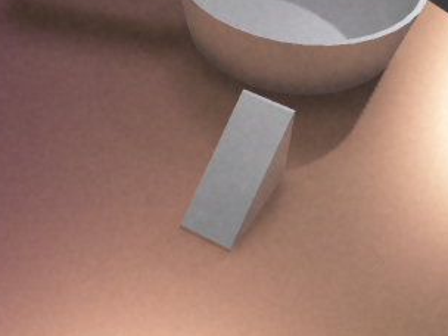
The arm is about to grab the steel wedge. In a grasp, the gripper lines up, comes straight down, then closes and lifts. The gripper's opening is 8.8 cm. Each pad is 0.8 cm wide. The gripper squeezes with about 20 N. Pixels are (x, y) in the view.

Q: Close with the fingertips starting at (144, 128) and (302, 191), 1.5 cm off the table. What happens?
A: It's held firmly, and lifts cleanly.
